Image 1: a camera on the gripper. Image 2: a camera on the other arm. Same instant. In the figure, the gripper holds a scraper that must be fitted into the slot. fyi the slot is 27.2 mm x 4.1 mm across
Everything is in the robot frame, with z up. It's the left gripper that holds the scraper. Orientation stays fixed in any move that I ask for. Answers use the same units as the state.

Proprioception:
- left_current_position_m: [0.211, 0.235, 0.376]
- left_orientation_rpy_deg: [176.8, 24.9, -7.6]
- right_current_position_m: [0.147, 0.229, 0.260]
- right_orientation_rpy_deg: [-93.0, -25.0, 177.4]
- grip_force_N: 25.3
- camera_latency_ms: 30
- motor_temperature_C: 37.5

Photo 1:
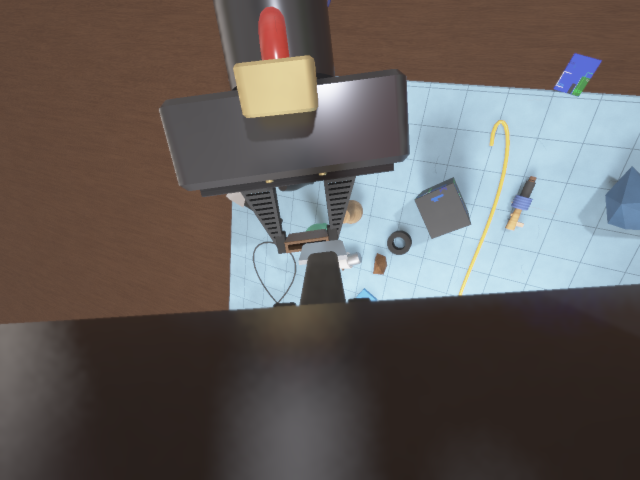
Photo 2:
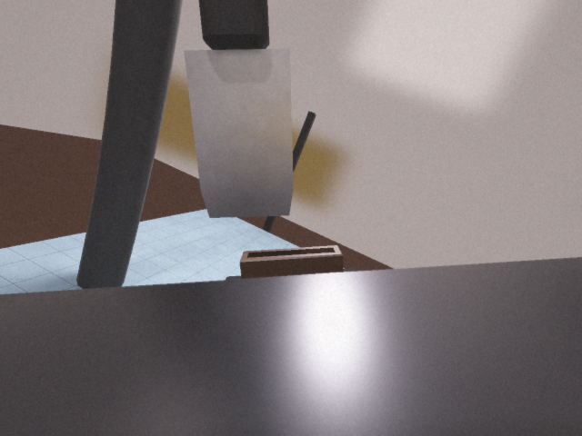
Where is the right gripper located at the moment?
[0.147, 0.229, 0.260]
